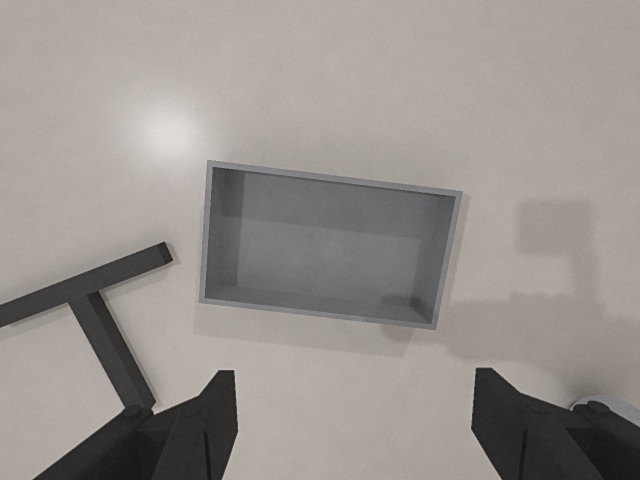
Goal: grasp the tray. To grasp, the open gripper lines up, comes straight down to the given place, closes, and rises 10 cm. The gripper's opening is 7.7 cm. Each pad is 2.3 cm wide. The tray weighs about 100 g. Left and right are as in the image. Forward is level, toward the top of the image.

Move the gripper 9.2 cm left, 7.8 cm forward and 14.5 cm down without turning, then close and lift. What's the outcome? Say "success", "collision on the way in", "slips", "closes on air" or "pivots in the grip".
collision on the way in
